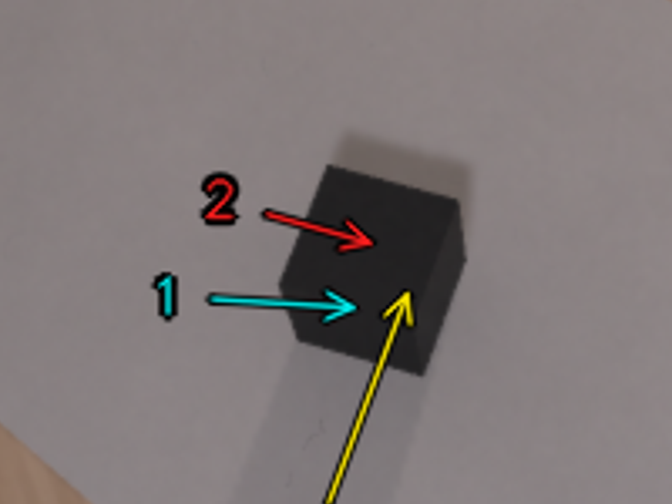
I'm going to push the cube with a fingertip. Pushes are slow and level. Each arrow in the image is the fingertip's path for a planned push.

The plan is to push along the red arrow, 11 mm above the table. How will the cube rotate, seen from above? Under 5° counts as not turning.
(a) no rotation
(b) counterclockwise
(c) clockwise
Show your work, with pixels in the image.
The push goes from (266, 214) to (369, 242).
In the image, it goes mostly right.
The center of mass is at (376, 272). Projected to the push's height, it's at (378, 282).
The push's line passes above the center of mass.
Pushing right, above the center of mass, turns it clockwise.
Answer: c
